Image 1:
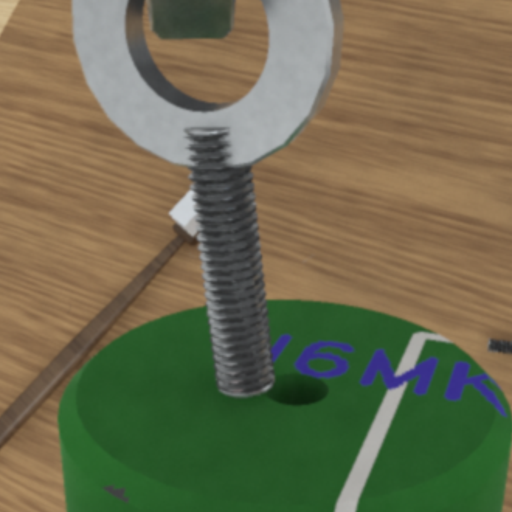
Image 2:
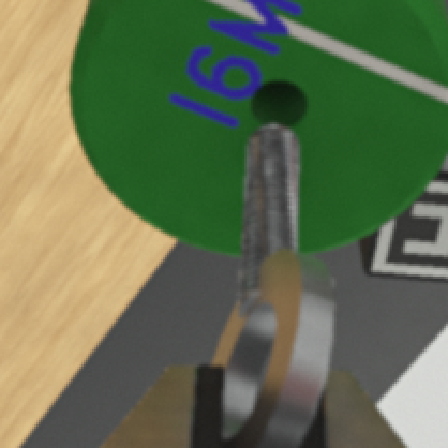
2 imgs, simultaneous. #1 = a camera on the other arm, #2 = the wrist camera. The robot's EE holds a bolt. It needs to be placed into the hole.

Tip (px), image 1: (246, 384)
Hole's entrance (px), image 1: (295, 388)
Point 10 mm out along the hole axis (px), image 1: (299, 278)
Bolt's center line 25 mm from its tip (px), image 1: (209, 80)
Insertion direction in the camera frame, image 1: [-0.02, 0.90, 0.43]
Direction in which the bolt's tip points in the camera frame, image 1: [0.09, 0.90, 0.42]
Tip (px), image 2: (273, 143)
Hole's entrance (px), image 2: (278, 104)
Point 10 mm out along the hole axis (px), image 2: (278, 164)
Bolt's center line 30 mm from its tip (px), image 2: (262, 390)
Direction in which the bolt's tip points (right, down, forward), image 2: [0.04, -0.55, 0.83]
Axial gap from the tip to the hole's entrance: 0 mm
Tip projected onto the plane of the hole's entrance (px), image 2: (273, 141)
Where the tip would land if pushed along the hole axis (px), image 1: (246, 388)
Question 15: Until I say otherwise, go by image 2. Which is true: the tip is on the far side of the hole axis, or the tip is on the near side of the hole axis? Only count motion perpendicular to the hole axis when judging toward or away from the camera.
Far side
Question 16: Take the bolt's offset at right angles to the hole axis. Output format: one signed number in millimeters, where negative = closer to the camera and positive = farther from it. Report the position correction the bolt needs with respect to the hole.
-4
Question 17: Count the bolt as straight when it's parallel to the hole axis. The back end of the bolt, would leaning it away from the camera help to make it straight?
No
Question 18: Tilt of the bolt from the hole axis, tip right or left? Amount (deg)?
Right, 1°
